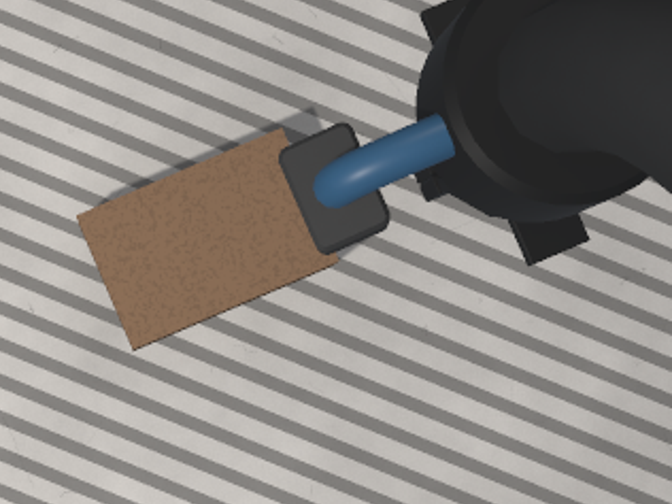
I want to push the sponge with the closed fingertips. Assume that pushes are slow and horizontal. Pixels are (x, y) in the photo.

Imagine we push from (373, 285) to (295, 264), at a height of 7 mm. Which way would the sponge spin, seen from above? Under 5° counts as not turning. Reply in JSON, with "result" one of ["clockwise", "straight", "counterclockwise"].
{"result": "counterclockwise"}
